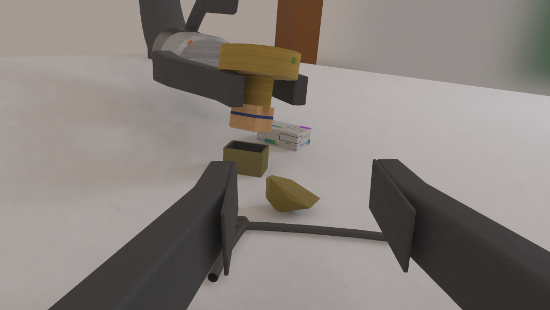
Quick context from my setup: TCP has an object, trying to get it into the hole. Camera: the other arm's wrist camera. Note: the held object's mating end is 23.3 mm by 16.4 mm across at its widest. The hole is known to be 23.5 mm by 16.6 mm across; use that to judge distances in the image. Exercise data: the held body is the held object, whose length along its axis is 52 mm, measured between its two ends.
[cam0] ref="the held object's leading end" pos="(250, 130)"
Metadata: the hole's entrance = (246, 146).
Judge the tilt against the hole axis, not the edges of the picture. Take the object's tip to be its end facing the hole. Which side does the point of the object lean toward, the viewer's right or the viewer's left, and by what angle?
The viewer's left, 4°
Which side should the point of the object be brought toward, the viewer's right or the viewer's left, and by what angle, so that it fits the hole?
The viewer's right, 4°
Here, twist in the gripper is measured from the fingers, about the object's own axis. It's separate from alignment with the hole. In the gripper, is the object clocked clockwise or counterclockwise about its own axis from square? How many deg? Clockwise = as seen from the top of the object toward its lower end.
counterclockwise, 22°
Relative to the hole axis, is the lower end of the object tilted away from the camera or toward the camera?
toward
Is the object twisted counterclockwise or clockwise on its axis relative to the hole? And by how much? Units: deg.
clockwise, 29°
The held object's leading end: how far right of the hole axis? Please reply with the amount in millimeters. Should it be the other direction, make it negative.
1.5
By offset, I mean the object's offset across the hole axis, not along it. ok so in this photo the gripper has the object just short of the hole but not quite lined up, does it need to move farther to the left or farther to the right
farther to the left
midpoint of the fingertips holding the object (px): (270, 91)
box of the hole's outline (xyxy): [226, 141, 266, 152]
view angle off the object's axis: 86°
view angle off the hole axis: 72°
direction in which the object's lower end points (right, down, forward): [-0.13, 0.98, 0.13]
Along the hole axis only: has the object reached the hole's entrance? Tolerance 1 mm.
no
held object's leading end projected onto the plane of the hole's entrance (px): (248, 148)
